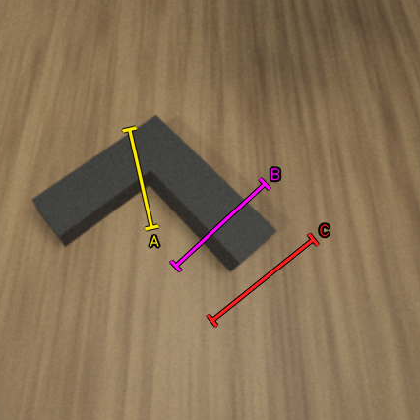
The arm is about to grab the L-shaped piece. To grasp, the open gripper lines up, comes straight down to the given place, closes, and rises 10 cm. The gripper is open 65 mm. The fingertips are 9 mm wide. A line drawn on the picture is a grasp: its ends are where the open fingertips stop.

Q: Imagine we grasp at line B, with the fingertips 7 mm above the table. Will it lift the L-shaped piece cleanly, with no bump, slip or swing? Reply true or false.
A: true
